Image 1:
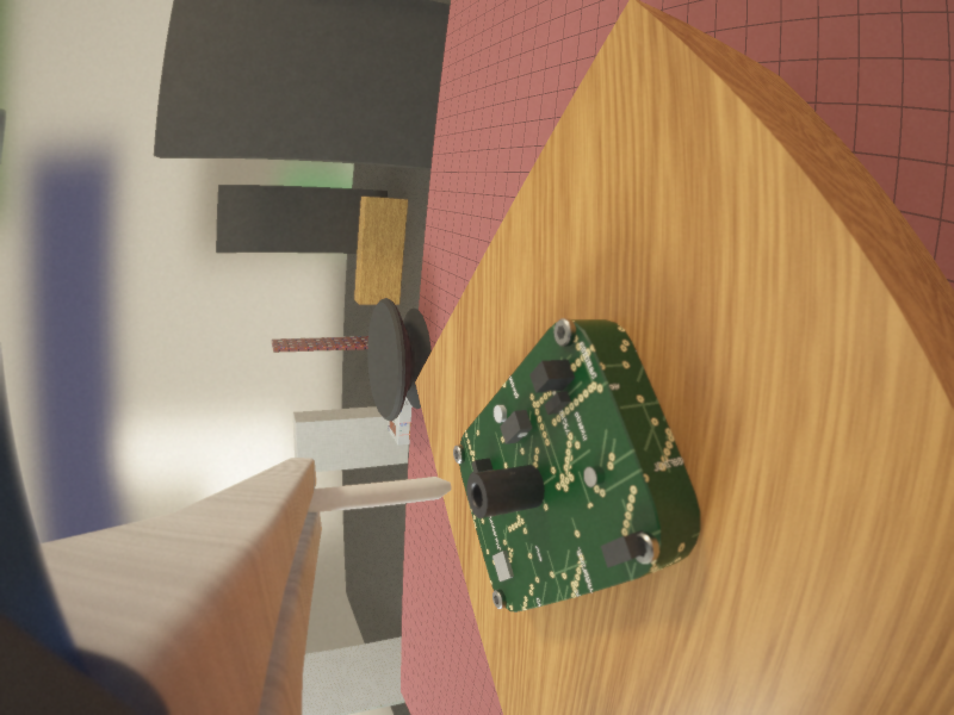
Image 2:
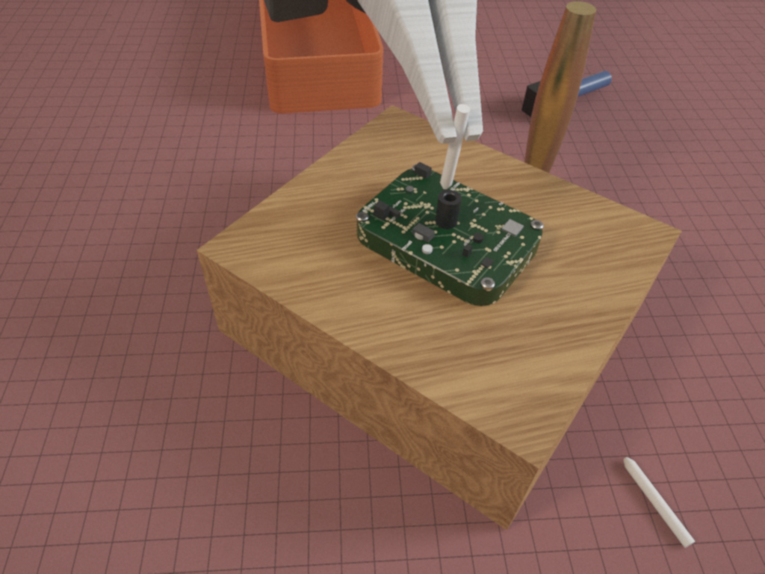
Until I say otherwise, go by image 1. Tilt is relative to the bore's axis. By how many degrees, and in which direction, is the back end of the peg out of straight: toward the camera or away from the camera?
6°, away from the camera
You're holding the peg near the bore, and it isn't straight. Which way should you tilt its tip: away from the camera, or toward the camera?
away
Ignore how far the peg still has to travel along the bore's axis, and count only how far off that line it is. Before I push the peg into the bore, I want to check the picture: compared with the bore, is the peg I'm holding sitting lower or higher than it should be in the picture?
higher
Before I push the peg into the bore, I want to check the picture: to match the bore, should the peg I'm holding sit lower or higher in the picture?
lower
